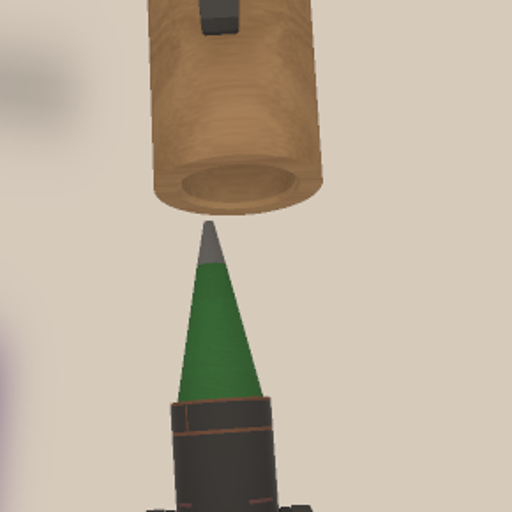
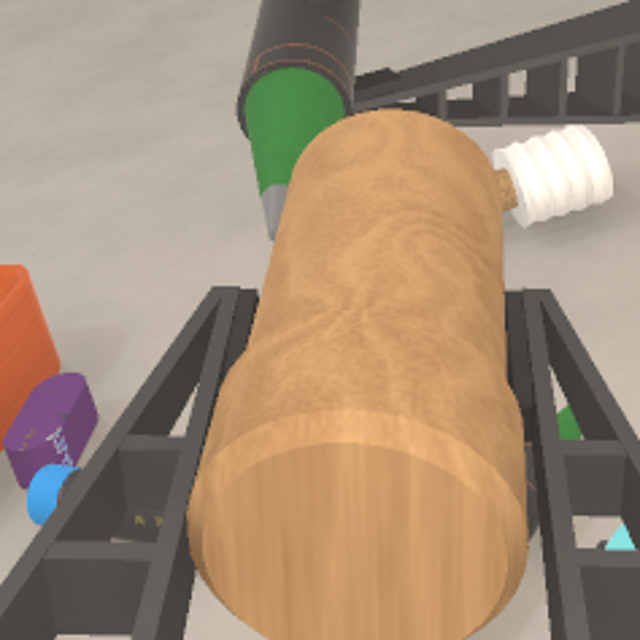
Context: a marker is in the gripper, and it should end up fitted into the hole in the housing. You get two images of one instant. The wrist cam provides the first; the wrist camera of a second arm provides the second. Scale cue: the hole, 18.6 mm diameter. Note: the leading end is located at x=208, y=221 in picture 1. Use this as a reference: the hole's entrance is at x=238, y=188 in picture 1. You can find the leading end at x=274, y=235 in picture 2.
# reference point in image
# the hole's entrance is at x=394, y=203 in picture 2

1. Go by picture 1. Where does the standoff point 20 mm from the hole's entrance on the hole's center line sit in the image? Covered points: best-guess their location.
x=244, y=307
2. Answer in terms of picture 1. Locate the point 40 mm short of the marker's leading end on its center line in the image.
x=223, y=440
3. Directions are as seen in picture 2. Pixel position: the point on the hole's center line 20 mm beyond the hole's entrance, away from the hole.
x=403, y=127
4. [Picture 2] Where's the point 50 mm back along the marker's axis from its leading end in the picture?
x=302, y=61
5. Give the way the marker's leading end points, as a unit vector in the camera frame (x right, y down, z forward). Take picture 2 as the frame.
[-0.01, 0.45, -0.89]
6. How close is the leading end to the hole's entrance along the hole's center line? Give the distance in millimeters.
0.2 mm
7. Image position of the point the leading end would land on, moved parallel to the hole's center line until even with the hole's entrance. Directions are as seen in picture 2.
x=274, y=236
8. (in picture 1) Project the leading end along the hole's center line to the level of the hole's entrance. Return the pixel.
x=208, y=220
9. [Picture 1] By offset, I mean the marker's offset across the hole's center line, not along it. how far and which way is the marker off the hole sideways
5.4 mm left
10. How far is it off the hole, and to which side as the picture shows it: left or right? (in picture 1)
5.4 mm to the left
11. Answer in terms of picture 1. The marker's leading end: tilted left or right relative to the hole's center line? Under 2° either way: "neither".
neither
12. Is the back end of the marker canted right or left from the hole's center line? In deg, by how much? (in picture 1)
Right, 1°
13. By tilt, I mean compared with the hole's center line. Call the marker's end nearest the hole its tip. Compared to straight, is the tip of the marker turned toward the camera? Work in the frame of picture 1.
Yes
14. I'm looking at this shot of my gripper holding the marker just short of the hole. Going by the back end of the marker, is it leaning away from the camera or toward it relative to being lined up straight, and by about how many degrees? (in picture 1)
Away from the camera, 3°
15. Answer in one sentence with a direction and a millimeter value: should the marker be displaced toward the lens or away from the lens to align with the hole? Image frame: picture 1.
It should be displaced 16.0 mm toward the lens.
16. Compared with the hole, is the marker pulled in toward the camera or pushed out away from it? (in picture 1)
Pushed out
